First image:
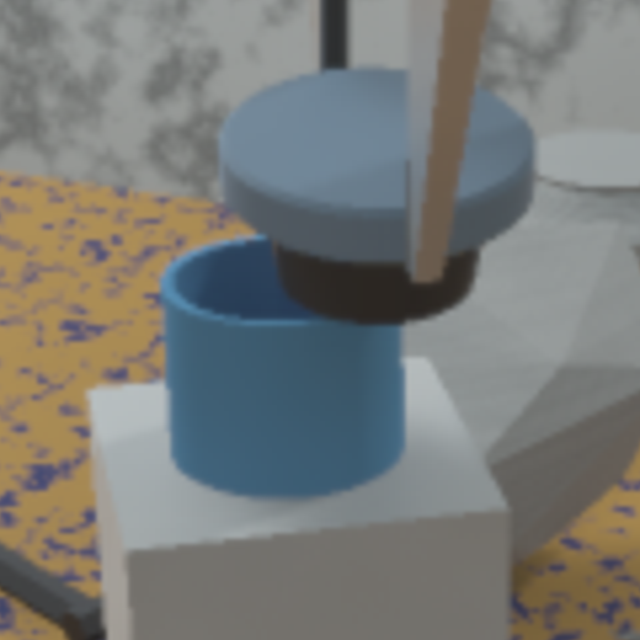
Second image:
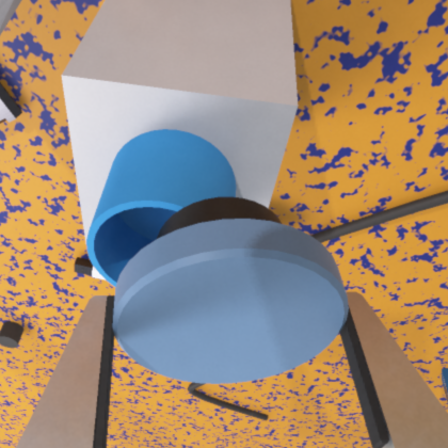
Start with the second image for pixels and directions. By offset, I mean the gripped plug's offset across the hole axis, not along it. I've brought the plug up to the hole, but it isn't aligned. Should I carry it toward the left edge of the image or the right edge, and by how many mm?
The left edge, 15 mm
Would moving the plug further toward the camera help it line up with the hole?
No
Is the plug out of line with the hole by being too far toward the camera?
Yes
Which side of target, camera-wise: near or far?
Near.
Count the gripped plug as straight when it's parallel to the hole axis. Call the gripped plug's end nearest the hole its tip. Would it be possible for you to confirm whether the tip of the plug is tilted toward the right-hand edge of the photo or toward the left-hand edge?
It is tilted toward the left-hand edge.
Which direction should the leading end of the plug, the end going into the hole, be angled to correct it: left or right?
right
